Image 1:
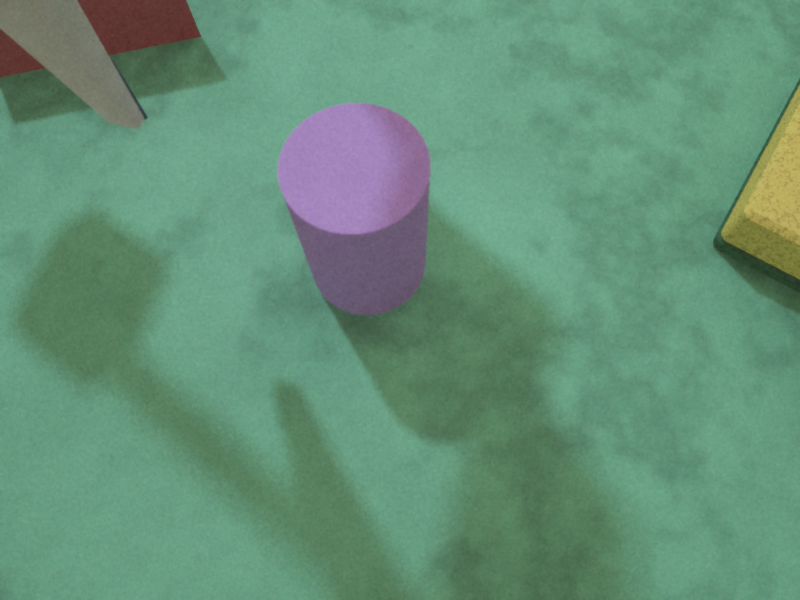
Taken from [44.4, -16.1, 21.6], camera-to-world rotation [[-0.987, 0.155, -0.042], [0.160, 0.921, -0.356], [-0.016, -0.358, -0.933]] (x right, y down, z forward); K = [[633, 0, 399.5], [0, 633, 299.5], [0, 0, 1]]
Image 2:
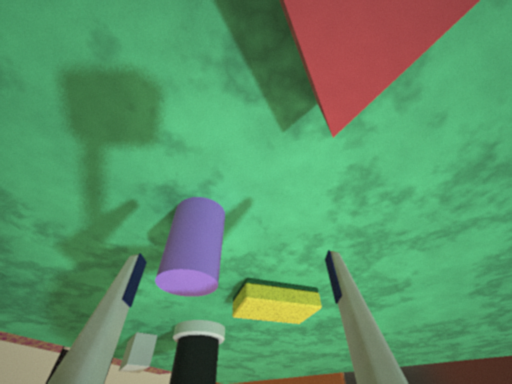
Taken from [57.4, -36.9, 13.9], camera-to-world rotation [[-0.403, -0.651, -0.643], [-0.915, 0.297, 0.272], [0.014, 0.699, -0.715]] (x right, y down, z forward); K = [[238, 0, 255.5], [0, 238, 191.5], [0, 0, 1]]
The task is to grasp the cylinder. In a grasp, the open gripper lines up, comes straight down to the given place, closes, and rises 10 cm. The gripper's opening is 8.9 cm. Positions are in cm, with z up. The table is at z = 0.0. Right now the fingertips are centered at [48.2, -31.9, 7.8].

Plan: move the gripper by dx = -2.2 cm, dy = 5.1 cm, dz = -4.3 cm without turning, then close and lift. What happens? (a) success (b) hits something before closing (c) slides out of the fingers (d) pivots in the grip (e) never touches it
c
